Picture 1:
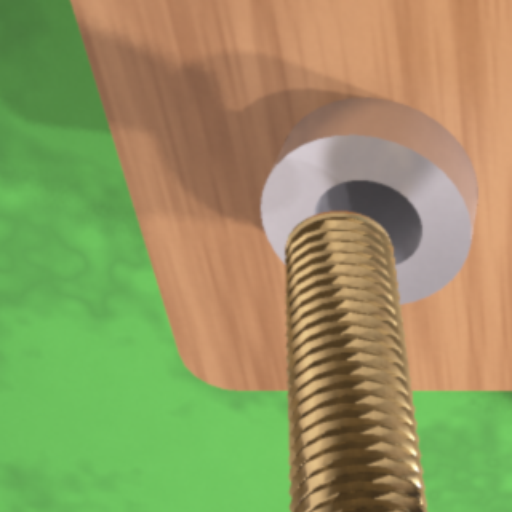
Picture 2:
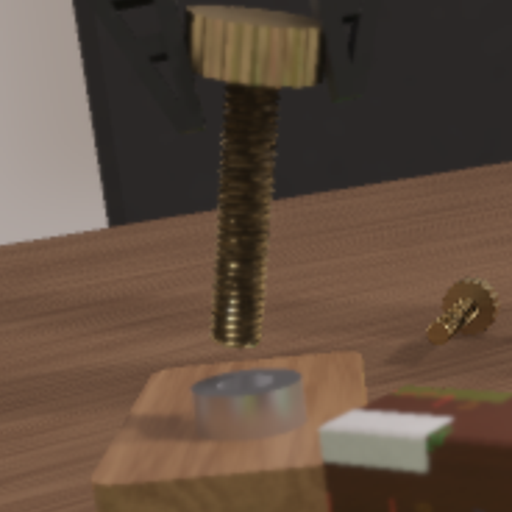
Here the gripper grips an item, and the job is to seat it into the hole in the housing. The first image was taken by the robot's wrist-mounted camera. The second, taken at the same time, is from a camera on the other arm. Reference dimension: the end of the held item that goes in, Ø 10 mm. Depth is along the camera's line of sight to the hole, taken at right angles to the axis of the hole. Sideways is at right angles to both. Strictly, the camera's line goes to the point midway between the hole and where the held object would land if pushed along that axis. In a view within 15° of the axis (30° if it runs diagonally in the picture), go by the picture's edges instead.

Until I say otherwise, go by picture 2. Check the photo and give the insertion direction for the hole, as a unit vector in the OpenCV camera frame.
[0.09, 0.94, 0.32]
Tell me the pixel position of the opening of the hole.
(246, 382)
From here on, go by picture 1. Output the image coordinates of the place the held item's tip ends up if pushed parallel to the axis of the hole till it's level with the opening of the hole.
(353, 207)
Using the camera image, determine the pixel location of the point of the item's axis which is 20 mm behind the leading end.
(351, 399)
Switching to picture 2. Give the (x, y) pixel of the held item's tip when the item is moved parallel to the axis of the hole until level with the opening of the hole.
(240, 380)
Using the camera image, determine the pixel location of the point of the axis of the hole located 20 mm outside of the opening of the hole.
(232, 275)
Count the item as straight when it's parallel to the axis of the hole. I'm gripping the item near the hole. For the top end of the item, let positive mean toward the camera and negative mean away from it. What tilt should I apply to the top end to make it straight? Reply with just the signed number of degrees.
-8
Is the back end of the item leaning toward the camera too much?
Yes
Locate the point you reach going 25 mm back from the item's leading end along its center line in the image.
(244, 207)
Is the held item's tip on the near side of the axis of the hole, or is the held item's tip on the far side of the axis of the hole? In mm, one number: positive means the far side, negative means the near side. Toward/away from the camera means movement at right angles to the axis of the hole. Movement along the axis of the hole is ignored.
2.2
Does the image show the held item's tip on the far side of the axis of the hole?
yes
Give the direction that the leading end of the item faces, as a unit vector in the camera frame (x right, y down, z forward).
[-0.12, 0.90, 0.42]
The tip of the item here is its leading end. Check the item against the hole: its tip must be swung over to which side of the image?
Right
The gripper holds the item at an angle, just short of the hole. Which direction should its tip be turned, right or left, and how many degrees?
Right, 11 degrees
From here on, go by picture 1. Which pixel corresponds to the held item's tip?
(339, 248)
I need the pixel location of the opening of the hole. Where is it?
(368, 225)
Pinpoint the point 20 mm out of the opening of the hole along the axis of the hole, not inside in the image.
(332, 344)
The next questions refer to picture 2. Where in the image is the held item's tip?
(235, 340)
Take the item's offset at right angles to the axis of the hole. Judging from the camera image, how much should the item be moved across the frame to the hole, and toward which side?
1.0 mm toward the right
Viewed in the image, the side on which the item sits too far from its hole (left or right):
Left
